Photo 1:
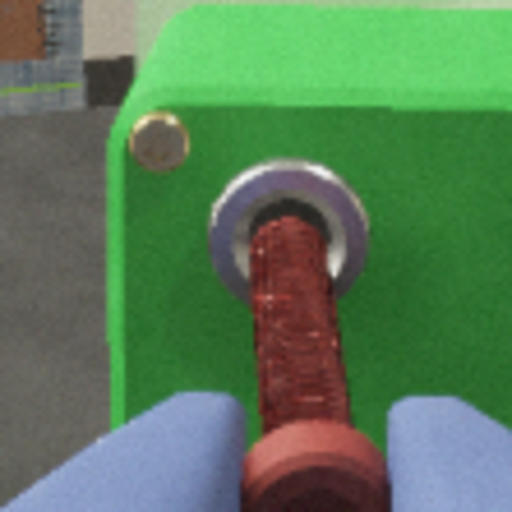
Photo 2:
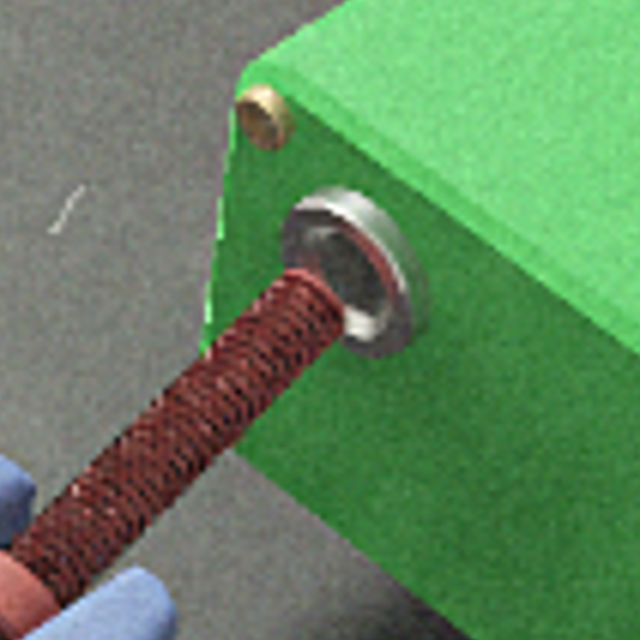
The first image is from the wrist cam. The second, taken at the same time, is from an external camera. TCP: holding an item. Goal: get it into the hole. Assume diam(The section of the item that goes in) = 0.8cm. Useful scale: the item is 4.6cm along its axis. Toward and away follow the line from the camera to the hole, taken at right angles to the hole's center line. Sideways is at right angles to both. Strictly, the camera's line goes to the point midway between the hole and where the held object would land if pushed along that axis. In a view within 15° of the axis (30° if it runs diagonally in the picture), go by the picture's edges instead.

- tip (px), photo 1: (288, 253)
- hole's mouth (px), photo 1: (289, 243)
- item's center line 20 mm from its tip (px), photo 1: (299, 354)
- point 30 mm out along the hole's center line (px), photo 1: (282, 334)
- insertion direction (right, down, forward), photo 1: [-0.03, -0.26, 0.97]
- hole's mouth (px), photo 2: (342, 282)
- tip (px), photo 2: (315, 301)
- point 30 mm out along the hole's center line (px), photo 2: (111, 439)
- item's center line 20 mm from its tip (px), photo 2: (172, 442)
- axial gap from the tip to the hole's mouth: 3.6 mm
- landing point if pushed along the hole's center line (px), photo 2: (342, 282)
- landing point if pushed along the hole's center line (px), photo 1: (288, 243)
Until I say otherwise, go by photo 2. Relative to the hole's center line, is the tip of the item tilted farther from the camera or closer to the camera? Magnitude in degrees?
8.0° closer
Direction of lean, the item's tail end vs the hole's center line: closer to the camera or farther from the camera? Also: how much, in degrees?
8.0° farther
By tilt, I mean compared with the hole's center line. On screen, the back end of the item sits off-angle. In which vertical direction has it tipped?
Down
